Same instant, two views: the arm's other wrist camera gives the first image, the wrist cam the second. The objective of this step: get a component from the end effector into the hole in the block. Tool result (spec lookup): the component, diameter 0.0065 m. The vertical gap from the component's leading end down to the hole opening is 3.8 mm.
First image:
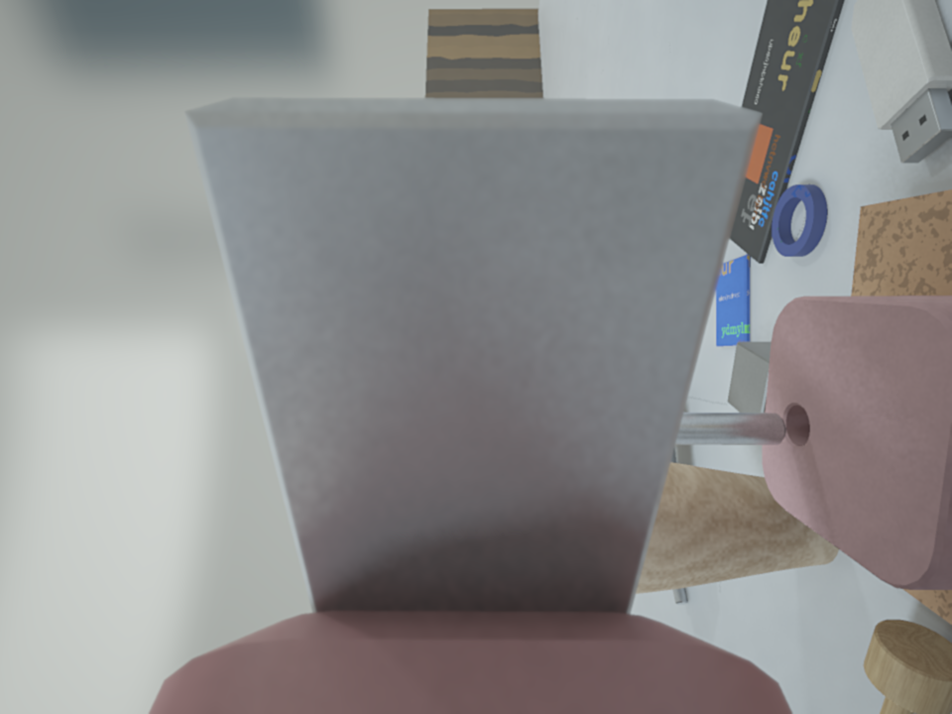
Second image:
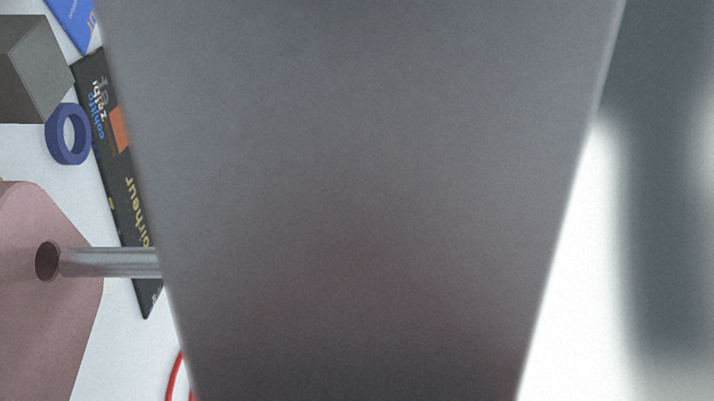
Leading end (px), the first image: [778, 428]
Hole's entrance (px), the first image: [795, 425]
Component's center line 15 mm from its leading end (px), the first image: [704, 428]
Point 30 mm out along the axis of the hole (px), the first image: [648, 425]
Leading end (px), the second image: [64, 262]
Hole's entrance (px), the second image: [48, 261]
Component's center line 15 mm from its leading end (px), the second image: [134, 262]
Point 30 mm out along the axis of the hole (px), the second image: [188, 261]
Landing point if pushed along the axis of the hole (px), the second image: [46, 262]
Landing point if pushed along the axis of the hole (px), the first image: [796, 428]
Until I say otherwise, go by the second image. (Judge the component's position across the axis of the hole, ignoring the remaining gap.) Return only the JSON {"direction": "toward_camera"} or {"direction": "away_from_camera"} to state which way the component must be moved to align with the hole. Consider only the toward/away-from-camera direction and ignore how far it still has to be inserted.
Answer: {"direction": "away_from_camera"}
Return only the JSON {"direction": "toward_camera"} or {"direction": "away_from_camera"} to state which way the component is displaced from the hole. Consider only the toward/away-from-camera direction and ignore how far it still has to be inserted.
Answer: {"direction": "toward_camera"}
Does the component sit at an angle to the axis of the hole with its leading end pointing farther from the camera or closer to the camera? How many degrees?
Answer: 0°
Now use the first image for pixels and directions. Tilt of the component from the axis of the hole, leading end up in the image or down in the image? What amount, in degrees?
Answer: 0°
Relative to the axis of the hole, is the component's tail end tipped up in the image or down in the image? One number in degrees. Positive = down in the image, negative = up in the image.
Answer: 0
